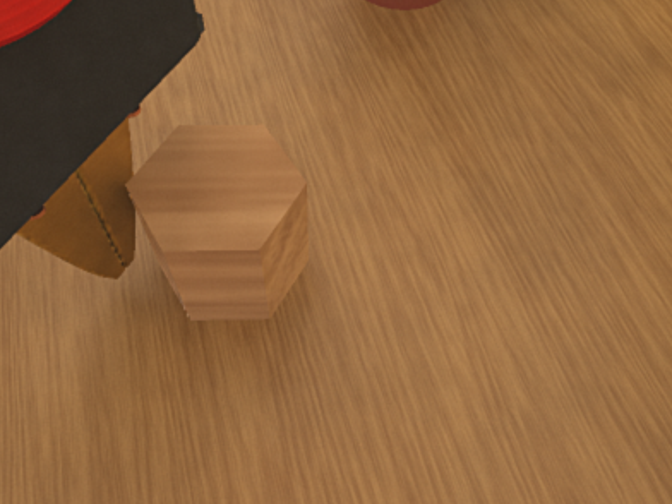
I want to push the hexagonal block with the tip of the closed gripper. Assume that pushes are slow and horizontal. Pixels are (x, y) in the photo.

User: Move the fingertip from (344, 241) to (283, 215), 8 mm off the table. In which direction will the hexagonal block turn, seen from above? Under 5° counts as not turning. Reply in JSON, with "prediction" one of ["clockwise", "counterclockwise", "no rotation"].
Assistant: {"prediction": "counterclockwise"}
